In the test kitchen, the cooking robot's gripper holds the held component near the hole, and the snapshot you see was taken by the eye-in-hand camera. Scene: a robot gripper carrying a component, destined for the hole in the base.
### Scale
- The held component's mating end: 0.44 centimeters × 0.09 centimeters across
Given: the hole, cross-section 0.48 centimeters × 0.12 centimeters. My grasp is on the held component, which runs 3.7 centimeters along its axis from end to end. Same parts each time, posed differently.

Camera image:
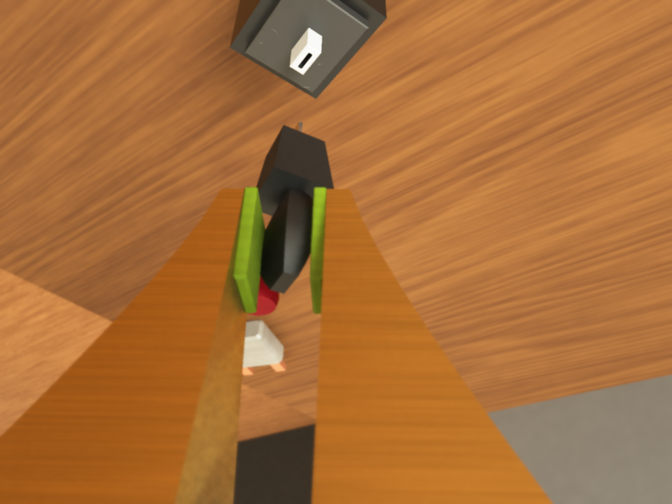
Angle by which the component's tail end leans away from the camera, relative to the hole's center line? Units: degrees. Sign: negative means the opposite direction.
-1.5

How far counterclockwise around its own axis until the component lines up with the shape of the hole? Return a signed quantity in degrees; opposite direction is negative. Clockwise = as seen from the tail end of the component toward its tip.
-9.0

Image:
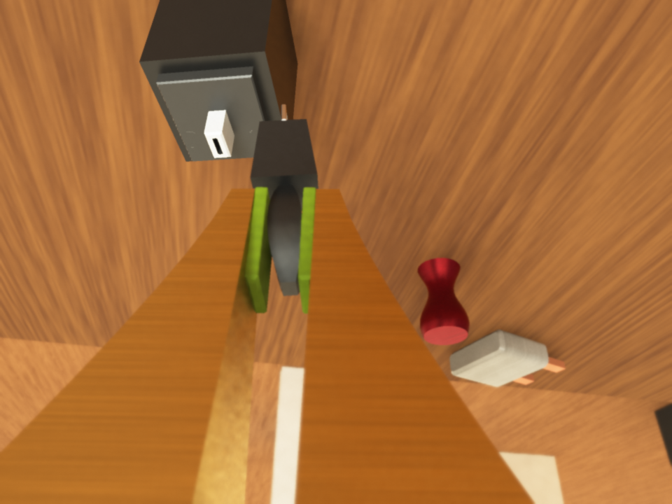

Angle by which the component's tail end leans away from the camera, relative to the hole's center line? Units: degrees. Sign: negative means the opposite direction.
6.1

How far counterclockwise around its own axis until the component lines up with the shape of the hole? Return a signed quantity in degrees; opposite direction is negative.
5.4

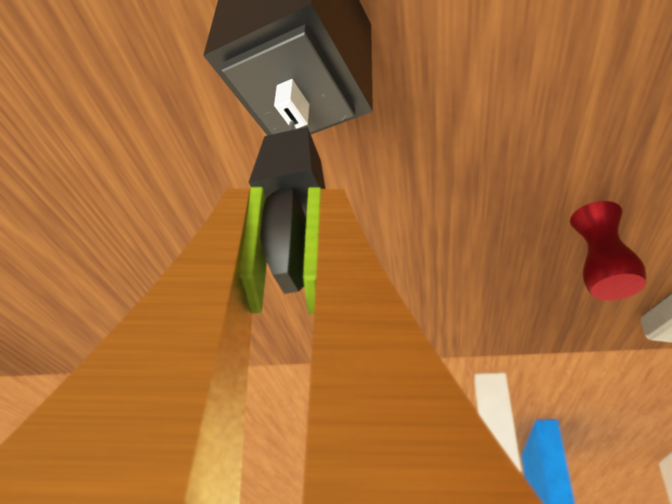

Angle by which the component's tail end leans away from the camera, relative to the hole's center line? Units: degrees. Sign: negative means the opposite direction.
-2.3

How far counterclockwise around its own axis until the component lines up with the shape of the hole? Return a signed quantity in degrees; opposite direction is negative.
11.8

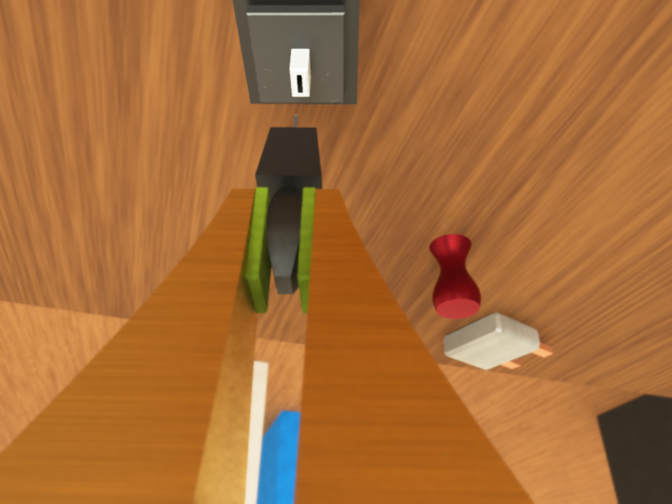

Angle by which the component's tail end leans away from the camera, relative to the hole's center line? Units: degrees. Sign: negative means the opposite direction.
0.0

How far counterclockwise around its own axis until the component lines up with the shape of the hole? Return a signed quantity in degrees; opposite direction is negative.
0.0

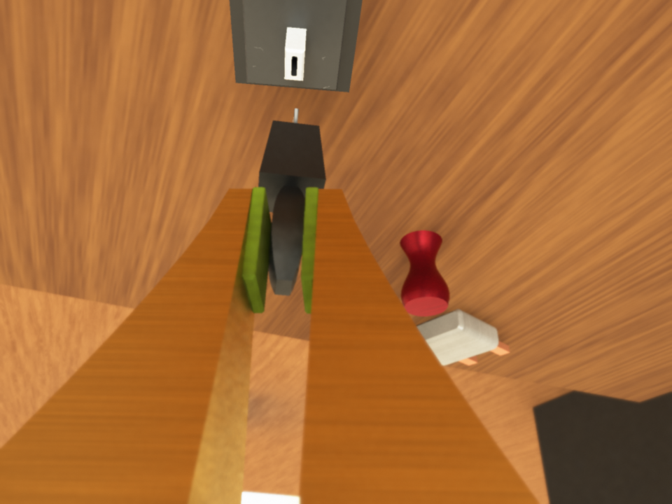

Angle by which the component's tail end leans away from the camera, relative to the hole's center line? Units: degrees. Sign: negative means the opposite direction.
2.8

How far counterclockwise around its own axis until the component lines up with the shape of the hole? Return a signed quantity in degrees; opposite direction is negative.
3.5

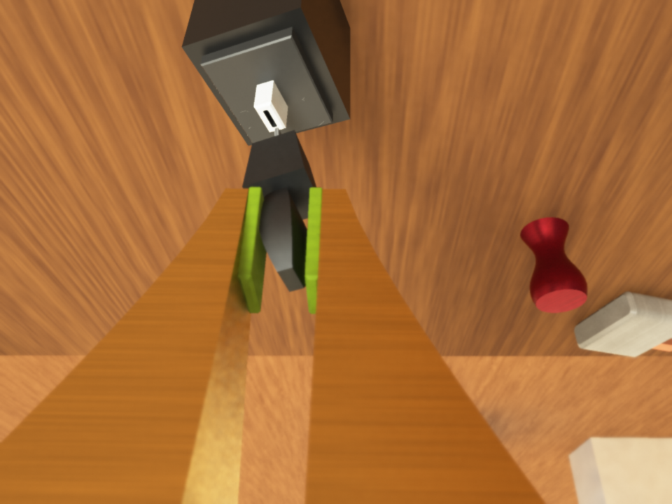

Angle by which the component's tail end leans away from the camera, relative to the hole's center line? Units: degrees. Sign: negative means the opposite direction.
-8.2

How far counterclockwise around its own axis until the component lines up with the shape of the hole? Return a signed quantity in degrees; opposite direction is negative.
3.6

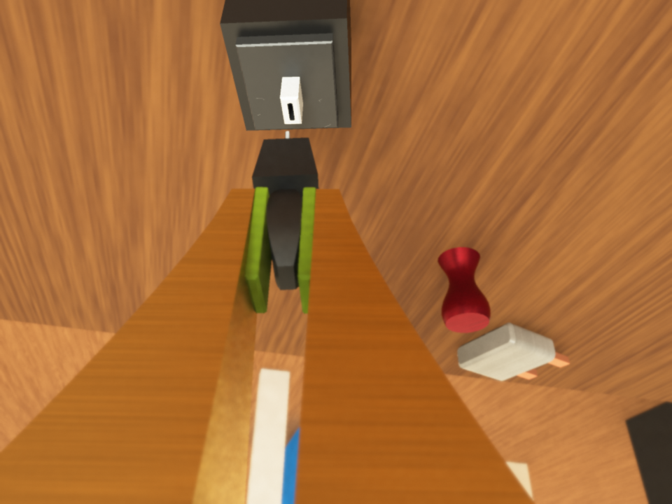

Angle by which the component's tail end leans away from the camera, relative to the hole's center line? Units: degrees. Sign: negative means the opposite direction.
-9.6

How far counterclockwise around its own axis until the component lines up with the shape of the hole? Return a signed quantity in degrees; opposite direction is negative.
2.5

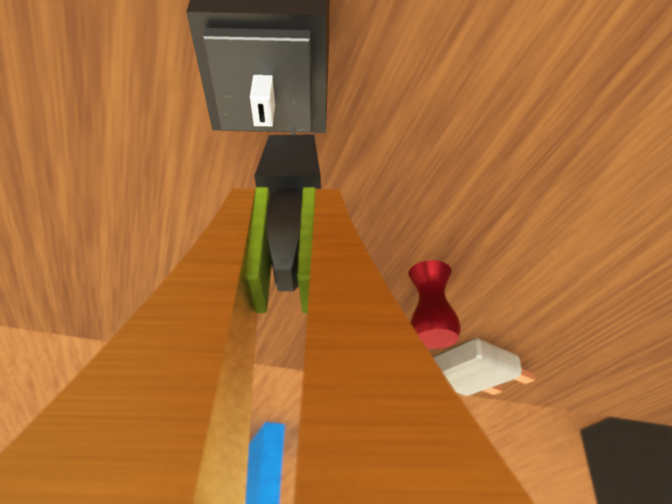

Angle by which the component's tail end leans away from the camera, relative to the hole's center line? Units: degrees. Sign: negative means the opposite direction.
-5.9

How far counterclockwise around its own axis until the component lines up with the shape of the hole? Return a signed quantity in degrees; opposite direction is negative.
-1.5
